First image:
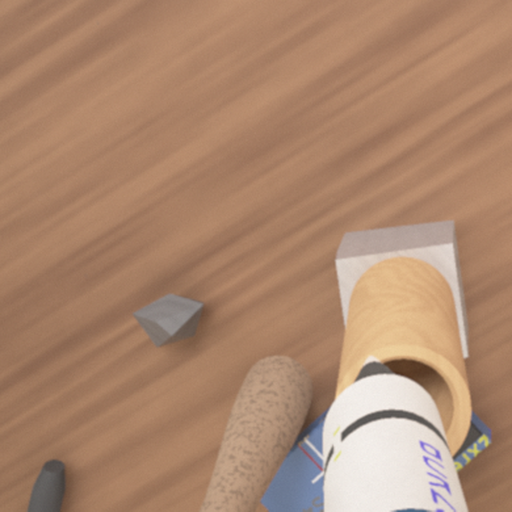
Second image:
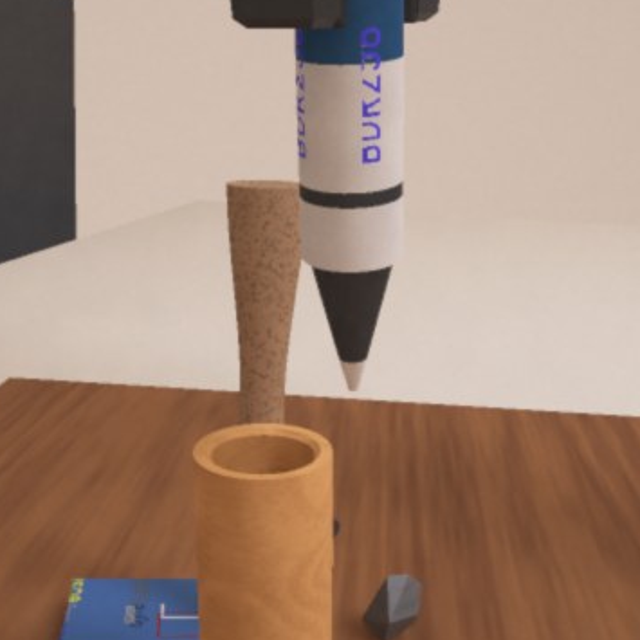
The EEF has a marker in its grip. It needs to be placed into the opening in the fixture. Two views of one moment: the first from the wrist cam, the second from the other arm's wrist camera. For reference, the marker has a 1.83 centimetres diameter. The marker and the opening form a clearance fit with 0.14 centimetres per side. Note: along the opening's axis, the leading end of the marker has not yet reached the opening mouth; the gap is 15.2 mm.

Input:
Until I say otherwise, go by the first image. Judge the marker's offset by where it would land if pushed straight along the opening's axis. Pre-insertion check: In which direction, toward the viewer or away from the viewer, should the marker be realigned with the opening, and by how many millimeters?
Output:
Away from the viewer, 18 mm
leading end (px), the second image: [353, 389]
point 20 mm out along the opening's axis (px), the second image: [261, 355]
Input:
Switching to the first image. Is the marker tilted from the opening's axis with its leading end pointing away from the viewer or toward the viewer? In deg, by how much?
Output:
3° away
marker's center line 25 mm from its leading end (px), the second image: [351, 265]
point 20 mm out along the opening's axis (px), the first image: [403, 468]
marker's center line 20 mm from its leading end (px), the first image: [379, 411]
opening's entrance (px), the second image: [262, 449]
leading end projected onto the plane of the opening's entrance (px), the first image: [373, 326]
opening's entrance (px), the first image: [402, 411]
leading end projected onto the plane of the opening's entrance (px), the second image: [352, 463]
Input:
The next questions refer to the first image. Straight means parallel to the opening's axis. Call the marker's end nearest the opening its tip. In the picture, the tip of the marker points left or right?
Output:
left
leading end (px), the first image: [371, 360]
